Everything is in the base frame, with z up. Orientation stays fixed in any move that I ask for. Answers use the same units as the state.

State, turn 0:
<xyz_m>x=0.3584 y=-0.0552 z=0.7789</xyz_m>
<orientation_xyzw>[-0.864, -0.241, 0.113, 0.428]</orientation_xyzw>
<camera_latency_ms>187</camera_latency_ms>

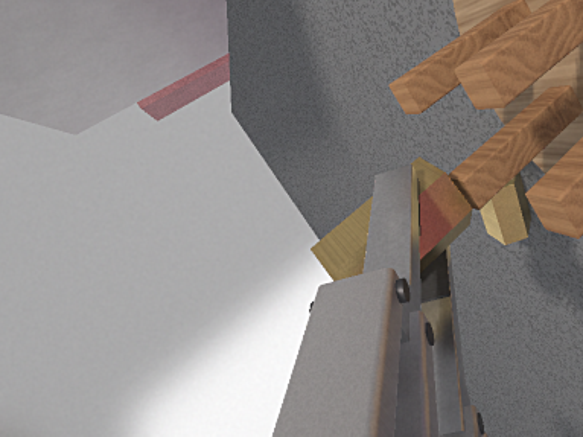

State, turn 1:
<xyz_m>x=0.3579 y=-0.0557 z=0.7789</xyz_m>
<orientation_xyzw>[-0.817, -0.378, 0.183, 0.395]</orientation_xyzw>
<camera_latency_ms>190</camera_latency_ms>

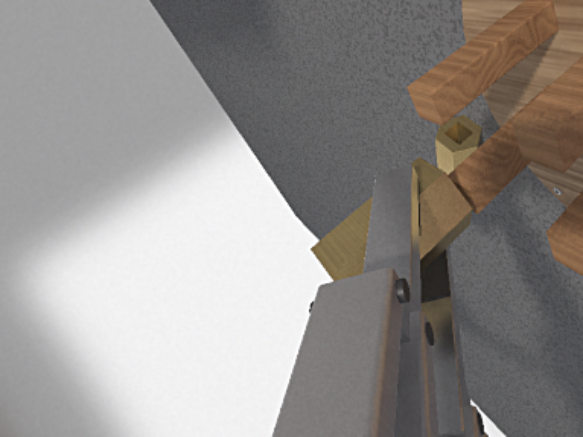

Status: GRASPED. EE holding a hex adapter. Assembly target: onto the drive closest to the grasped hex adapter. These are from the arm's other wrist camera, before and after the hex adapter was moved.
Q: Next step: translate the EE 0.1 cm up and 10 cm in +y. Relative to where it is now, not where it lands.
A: x=0.0000 y=0.1000 z=0.0010

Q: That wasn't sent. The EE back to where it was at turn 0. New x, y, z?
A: x=0.3584 y=-0.0552 z=0.7789
